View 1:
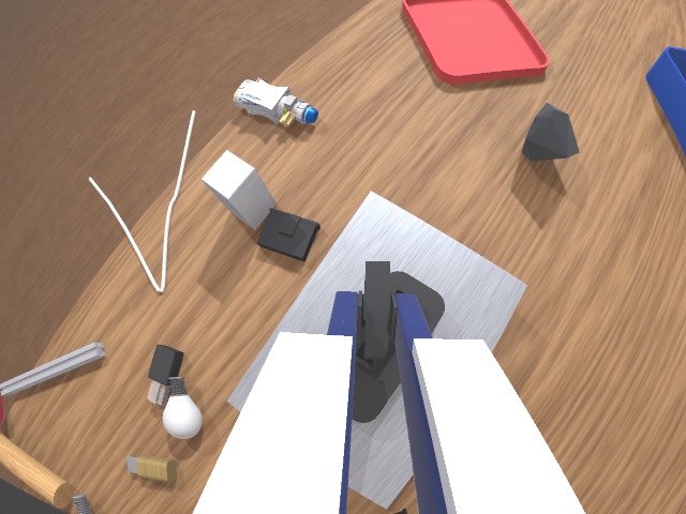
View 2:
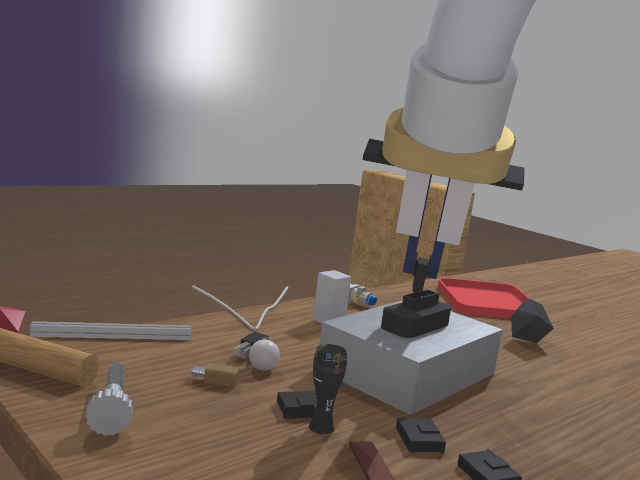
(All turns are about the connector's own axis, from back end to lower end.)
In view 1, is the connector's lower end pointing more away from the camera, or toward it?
away

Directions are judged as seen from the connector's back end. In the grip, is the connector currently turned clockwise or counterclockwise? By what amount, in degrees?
counterclockwise, 2°

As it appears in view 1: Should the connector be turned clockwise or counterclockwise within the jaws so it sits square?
clockwise
